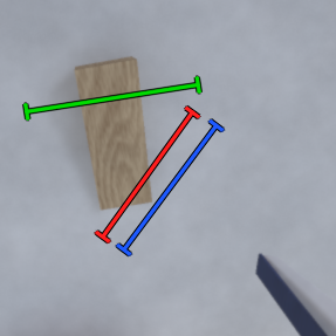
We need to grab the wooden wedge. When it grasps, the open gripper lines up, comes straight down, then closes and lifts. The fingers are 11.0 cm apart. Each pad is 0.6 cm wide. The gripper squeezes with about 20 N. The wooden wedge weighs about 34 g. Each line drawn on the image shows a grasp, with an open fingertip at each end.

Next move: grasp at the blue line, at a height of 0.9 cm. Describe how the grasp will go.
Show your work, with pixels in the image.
Open fingertips: (123, 249) and (216, 125)
Way in: clear.
Between the pads: nothing. They close 0.6 cm short of it.
Answer: The fingers miss it, and close on air.
